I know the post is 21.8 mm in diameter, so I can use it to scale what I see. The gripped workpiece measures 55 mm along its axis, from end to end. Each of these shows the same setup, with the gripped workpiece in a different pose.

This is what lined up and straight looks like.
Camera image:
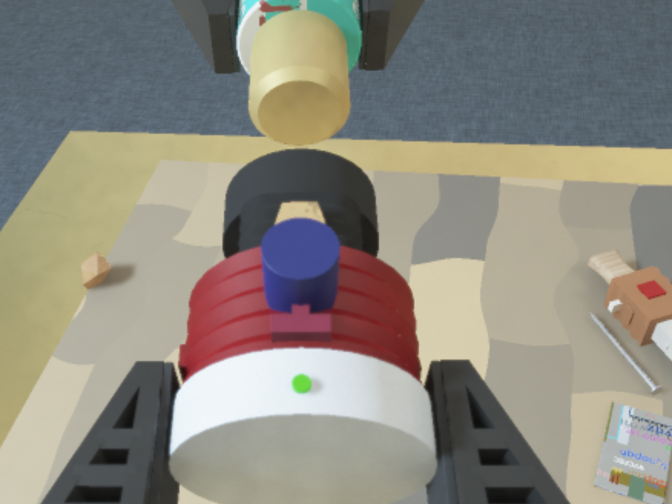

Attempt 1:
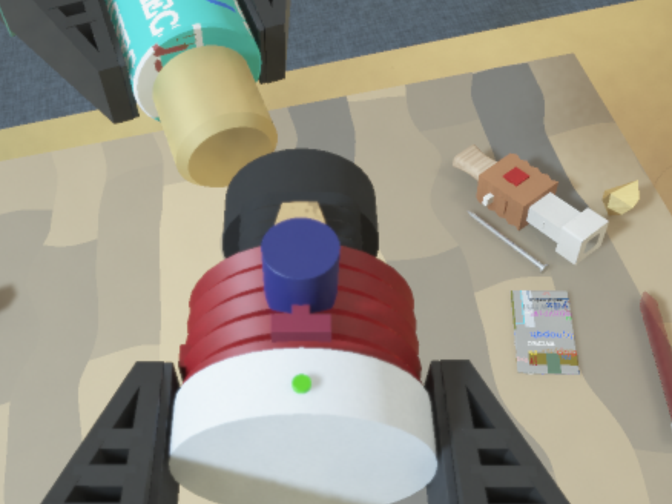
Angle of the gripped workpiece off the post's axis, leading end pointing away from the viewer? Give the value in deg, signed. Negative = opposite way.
11
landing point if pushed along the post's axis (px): (273, 142)
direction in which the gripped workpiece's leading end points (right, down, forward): [0.02, -0.83, 0.56]
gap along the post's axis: 15.8 mm

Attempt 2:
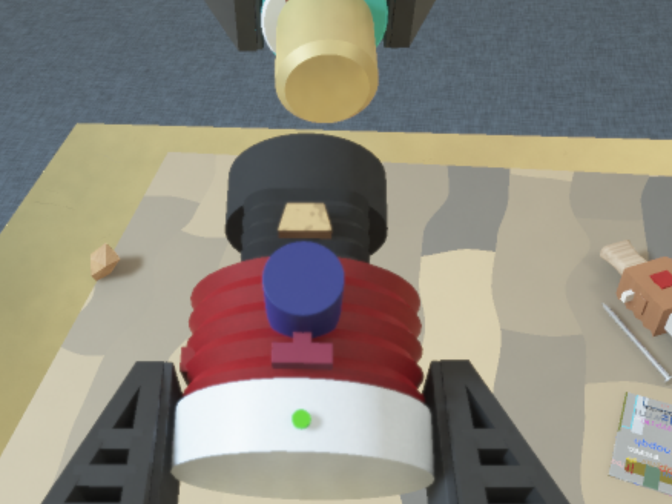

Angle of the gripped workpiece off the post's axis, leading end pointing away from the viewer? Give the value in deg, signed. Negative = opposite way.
-10
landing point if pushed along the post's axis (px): (305, 78)
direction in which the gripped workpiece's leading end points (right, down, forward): [0.04, -0.92, 0.40]
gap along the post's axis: 28.9 mm

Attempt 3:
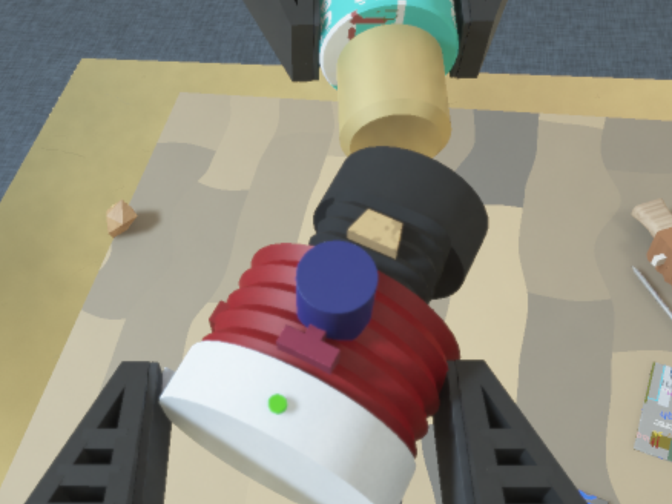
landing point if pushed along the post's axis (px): (406, 135)
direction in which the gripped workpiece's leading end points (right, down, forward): [0.47, -0.81, 0.35]
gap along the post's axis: 15.4 mm

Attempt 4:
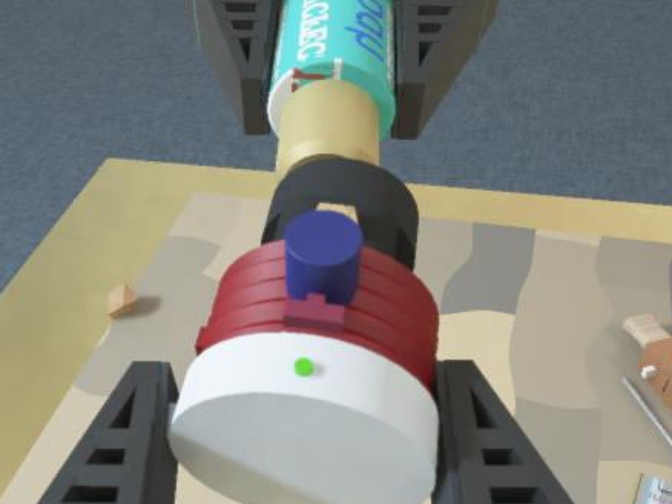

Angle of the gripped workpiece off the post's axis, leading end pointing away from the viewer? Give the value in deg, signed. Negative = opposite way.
3
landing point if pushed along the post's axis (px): (345, 176)
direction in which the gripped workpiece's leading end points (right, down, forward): [0.19, -0.77, 0.61]
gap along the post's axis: 10.7 mm
